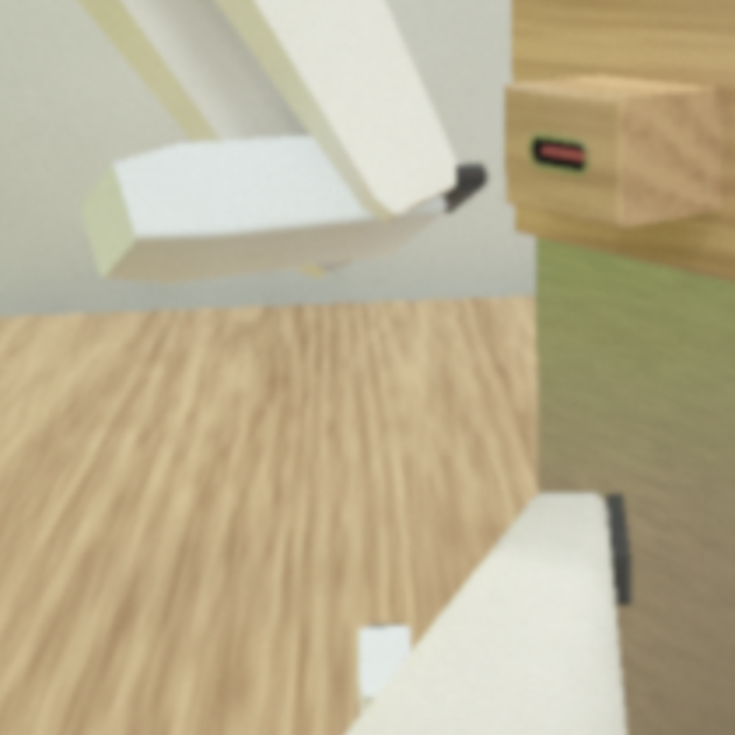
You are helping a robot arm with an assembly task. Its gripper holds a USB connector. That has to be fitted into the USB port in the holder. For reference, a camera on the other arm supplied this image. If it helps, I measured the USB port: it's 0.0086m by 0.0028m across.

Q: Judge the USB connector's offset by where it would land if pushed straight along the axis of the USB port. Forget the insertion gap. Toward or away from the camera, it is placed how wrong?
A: Too far away from the camera
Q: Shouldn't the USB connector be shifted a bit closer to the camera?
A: Yes
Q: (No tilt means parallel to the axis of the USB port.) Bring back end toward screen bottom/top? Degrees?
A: Toward screen bottom, 2°
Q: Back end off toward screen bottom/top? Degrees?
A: Toward screen top, 2°
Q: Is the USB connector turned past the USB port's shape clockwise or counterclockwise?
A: counterclockwise
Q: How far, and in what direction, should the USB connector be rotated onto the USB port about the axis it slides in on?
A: 32 degrees clockwise
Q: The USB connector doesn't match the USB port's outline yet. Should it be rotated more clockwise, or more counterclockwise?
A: It should be rotated more clockwise.
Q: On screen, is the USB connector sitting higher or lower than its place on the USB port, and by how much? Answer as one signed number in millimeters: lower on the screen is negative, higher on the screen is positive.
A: -2.1 mm
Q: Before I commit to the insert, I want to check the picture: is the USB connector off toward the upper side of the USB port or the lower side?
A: It's off toward the lower side in the picture.
